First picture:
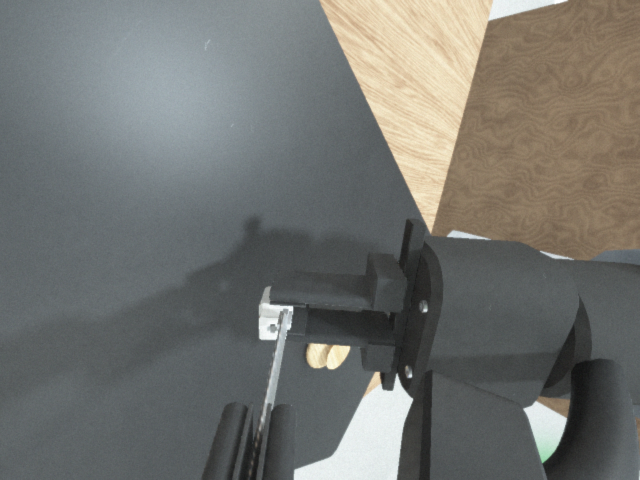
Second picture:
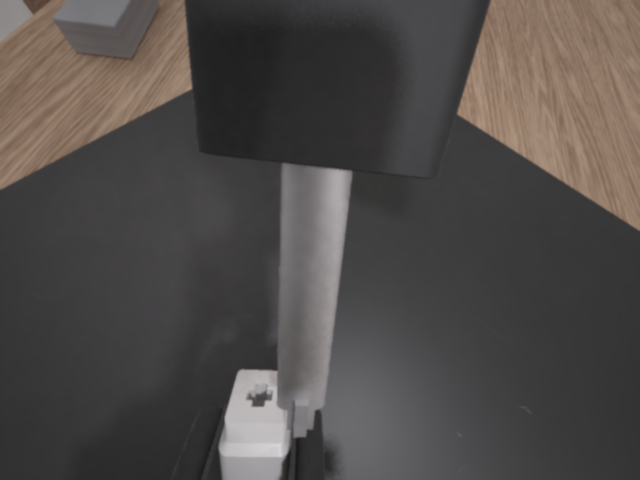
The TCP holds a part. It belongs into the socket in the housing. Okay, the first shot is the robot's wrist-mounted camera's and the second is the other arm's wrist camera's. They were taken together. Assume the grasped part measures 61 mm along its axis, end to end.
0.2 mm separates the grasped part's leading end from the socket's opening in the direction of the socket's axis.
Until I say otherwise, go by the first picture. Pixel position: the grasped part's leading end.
[286, 313]
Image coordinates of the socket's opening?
[272, 328]
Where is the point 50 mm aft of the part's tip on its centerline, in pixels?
[259, 446]
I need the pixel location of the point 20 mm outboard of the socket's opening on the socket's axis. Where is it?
[264, 366]
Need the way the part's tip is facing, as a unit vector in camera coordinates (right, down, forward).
[0.01, -0.37, 0.93]
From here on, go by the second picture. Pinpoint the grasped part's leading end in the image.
[299, 423]
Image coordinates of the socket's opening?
[259, 394]
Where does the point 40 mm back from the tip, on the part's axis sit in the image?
[313, 222]
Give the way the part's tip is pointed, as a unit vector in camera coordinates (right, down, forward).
[-0.08, 0.92, 0.38]
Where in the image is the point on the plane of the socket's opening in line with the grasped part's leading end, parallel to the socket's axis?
[299, 424]
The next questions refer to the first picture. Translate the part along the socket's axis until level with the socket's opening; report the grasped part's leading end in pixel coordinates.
[286, 312]
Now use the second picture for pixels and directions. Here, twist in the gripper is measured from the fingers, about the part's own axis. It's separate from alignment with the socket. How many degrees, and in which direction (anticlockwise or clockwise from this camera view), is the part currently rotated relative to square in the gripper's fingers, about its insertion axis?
5°, anticlockwise
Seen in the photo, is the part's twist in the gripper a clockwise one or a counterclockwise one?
It's a counterclockwise twist.
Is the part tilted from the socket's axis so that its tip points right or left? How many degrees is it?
Right, 1°
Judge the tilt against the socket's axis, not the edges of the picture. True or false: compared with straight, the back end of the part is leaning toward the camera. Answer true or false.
false
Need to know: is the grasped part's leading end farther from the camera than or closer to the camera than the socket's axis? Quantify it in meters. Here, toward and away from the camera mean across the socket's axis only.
Closer, 0.006 m
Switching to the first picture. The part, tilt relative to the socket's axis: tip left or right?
Right
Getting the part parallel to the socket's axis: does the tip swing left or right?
Left
